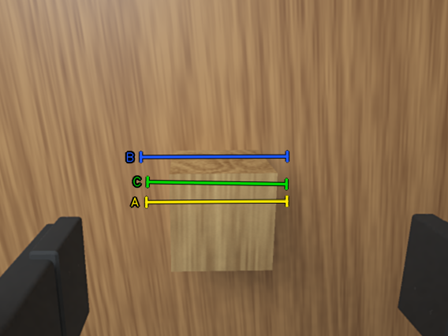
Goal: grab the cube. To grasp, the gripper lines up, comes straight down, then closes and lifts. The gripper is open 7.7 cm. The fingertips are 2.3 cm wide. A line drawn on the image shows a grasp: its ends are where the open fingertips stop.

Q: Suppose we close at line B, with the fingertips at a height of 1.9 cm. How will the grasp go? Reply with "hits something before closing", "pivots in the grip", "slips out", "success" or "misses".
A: success
